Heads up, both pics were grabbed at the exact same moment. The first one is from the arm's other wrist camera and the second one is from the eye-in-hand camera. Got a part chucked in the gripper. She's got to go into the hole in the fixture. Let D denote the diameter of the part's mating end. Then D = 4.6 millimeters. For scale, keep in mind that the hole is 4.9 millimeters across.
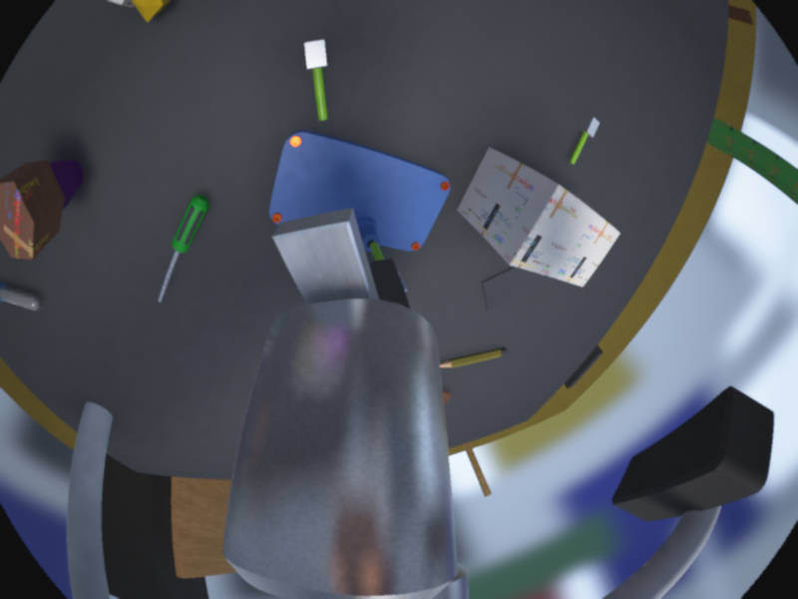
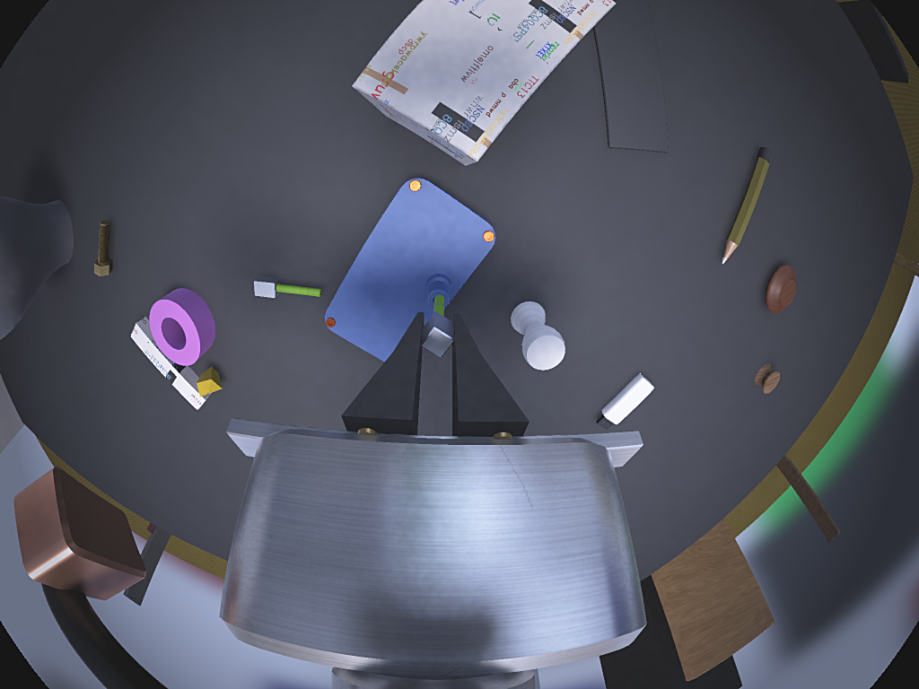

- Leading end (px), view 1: (374, 245)
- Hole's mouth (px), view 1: (371, 243)
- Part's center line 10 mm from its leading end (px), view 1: (377, 255)
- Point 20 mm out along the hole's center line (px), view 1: (378, 264)
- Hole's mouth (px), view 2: (438, 300)
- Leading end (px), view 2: (439, 299)
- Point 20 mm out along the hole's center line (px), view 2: (437, 317)
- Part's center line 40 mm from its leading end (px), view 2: (437, 339)
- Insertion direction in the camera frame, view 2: [-0.04, -0.49, 0.87]
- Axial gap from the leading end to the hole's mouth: 1 mm
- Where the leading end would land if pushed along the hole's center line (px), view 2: (439, 298)
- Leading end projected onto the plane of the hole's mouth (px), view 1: (373, 244)
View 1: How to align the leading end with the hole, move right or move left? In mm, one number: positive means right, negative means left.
-1
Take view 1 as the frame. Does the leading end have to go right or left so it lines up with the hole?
Left
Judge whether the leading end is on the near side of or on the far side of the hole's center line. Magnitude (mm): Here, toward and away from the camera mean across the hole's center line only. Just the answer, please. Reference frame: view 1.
Far side, 1 mm
